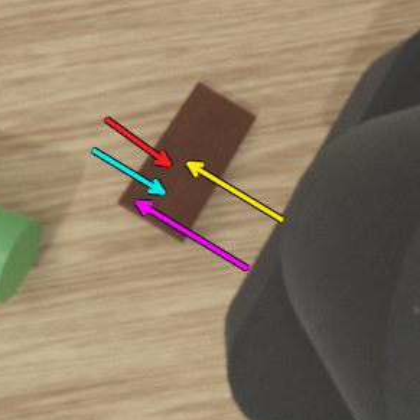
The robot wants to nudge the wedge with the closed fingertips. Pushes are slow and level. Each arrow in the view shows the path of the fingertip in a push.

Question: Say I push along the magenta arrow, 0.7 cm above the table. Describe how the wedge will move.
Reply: It slides, and turns clockwise by about 45° (seen from above).
